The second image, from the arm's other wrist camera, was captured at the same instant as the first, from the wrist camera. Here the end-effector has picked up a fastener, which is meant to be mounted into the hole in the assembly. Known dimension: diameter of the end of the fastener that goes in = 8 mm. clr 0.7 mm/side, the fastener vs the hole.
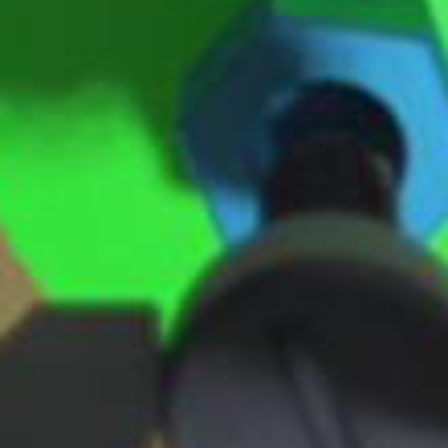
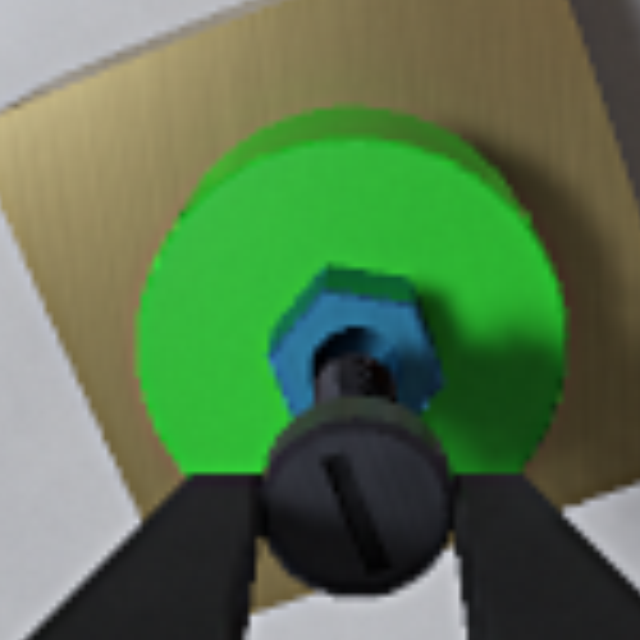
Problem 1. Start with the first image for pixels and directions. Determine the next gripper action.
It's lined up and straight, so guide it straight in.
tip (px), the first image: (328, 201)
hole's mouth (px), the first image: (328, 156)
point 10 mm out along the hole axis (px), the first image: (328, 215)
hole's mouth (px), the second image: (356, 371)
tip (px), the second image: (355, 392)
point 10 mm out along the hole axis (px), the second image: (355, 404)
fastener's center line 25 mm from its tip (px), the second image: (356, 493)
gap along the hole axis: 7.1 mm
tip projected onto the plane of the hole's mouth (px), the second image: (356, 369)
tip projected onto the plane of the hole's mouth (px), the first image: (328, 160)
